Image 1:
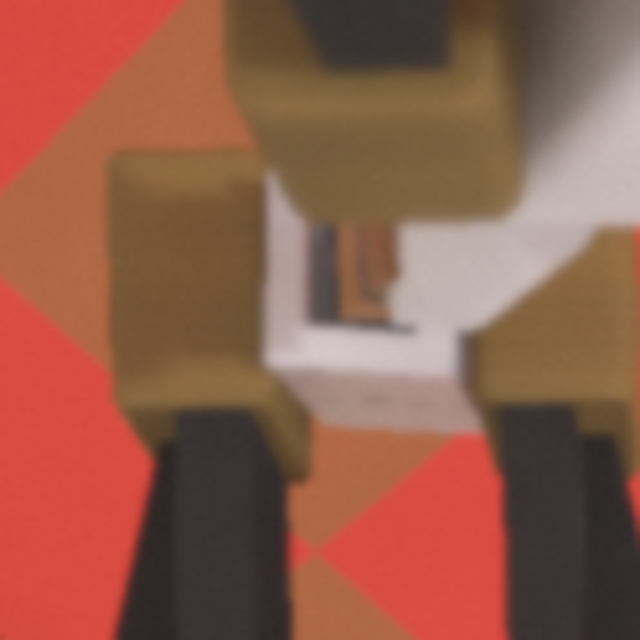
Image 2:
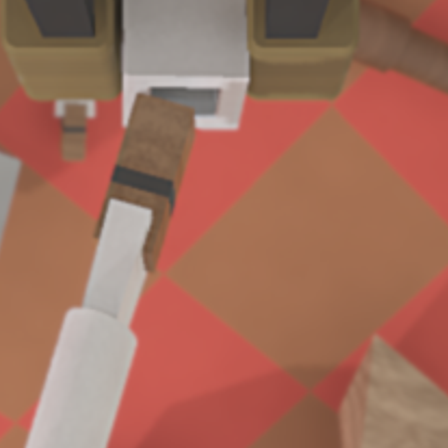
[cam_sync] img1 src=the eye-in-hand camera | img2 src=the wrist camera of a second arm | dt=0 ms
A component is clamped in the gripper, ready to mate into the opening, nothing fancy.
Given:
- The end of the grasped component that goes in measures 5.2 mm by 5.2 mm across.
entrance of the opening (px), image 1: [361, 272]
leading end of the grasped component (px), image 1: [385, 272]
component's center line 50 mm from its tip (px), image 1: [608, 51]
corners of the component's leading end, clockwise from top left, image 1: [335, 220], [430, 224], [434, 323], [340, 320]
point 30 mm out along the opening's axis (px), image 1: [276, 144]
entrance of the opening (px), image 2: [183, 103]
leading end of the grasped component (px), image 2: [167, 112]
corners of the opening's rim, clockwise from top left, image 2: [150, 87], [220, 89], [215, 118], [148, 117]
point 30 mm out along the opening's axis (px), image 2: [189, 444]
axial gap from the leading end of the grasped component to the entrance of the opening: 0.9 mm
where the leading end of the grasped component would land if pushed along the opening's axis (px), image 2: [167, 102]
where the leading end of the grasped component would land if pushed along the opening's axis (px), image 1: [387, 275]
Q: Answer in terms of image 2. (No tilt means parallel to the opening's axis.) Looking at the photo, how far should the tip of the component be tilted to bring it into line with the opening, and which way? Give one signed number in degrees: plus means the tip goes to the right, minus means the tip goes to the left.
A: -17°
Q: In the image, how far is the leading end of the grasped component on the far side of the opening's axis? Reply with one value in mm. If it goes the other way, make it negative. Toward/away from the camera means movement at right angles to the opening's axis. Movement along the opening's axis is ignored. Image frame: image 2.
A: -0.2
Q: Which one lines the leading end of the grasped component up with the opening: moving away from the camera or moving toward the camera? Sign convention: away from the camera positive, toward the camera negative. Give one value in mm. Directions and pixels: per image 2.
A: 0.2
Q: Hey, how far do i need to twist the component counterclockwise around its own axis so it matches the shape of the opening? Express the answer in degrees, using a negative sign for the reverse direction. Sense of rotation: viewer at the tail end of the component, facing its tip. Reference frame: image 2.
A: -4
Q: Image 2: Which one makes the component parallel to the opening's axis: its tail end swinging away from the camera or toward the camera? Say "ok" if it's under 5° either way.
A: ok
